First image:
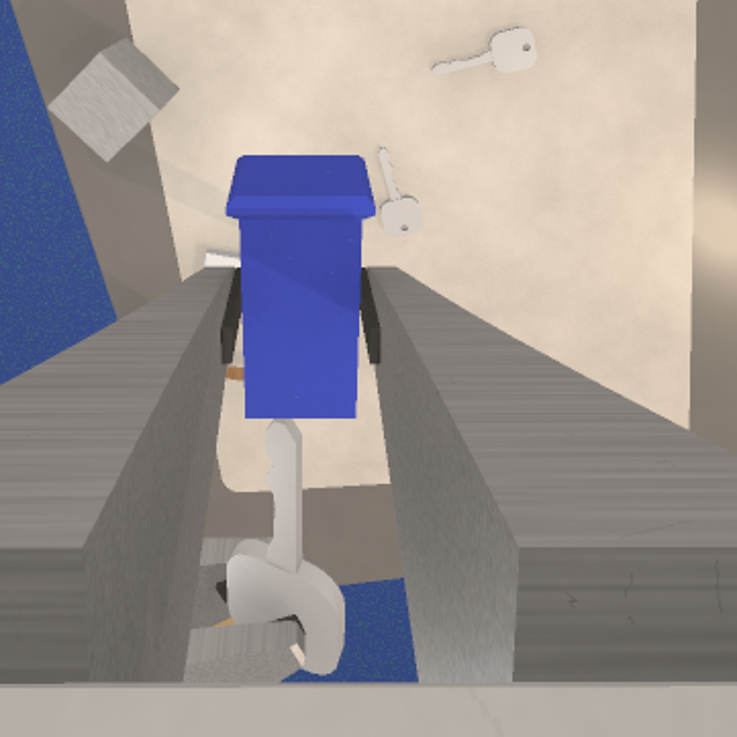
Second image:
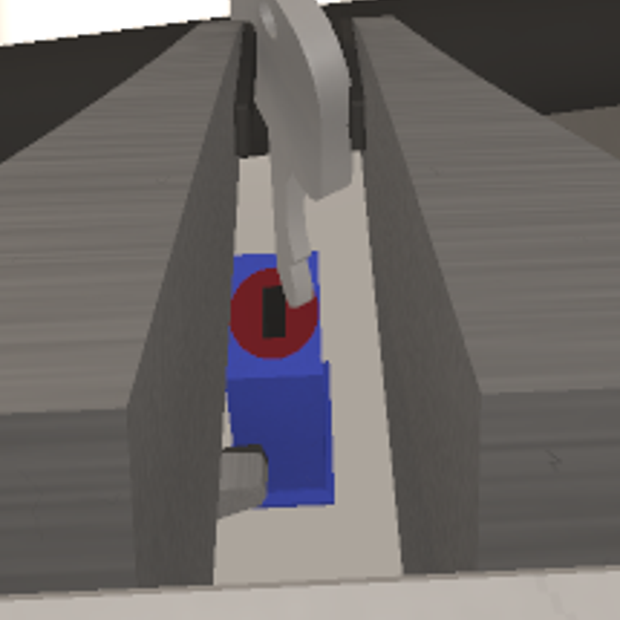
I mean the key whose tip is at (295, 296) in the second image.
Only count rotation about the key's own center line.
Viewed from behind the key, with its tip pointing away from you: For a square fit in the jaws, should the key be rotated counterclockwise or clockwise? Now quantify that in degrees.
25 degrees clockwise
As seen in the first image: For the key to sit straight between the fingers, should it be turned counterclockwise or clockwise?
counterclockwise
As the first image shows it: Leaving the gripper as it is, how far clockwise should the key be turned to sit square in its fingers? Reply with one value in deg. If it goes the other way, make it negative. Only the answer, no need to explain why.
-25
